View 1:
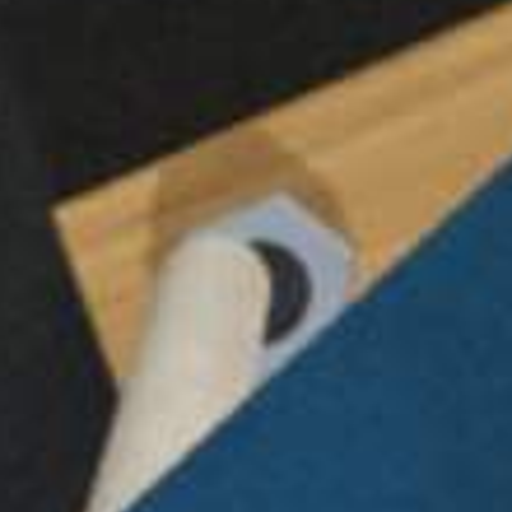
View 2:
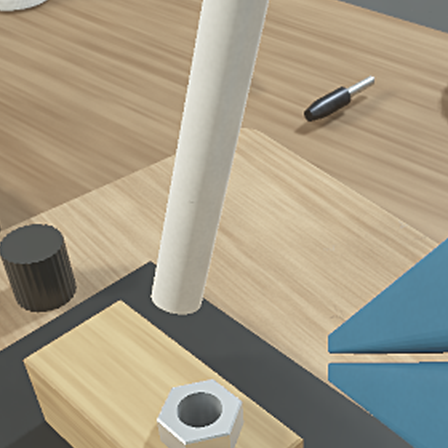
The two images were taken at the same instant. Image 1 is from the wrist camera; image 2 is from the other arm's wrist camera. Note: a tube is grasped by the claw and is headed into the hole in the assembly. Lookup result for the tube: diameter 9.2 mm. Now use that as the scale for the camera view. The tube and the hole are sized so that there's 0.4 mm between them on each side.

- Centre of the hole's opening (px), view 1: [258, 294]
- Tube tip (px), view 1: [212, 290]
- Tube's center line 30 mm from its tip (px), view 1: [177, 435]
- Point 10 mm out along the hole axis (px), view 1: [246, 298]
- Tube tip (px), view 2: [176, 299]
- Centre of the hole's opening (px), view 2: [199, 409]
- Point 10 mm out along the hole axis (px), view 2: [195, 378]
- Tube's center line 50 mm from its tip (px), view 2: [233, 14]
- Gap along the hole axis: 33 mm
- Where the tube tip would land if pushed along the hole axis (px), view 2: [192, 412]
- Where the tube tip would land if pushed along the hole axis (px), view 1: [256, 277]
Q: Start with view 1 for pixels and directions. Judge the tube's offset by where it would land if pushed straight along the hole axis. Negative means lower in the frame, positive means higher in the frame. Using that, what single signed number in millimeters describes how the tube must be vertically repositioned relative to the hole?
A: -2 mm
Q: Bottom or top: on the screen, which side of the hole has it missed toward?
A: top
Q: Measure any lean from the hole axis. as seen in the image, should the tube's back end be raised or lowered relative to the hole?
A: it should be raised.
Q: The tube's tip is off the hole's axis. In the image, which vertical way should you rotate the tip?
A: Down
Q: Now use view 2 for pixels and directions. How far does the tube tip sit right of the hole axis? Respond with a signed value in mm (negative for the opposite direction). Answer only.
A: -1
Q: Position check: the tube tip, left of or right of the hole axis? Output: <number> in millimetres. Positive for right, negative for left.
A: -1
